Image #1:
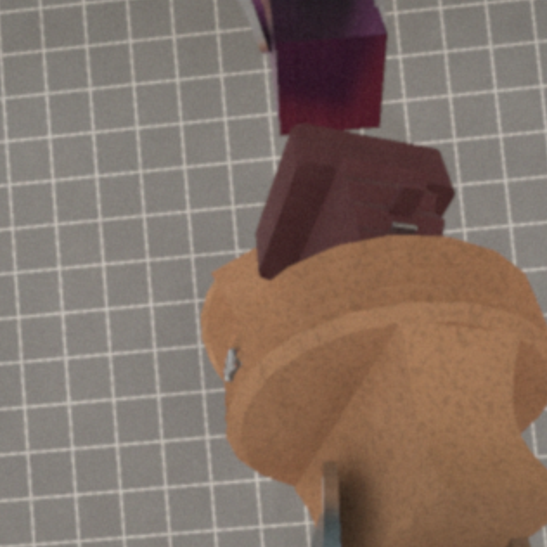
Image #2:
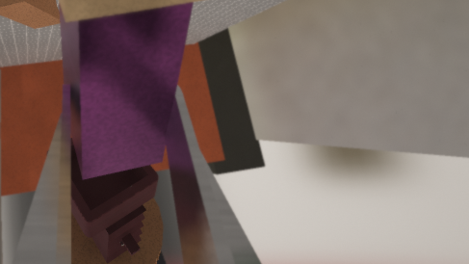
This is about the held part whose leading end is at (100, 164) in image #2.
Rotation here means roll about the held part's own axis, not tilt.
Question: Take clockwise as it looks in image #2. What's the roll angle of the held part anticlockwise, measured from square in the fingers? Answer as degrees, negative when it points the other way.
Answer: 18
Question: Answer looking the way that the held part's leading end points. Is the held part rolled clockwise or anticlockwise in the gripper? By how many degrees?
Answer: Clockwise, 18°
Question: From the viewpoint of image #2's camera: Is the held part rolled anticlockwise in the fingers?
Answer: Yes
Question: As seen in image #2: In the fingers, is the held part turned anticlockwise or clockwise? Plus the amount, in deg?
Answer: Anticlockwise, 18°
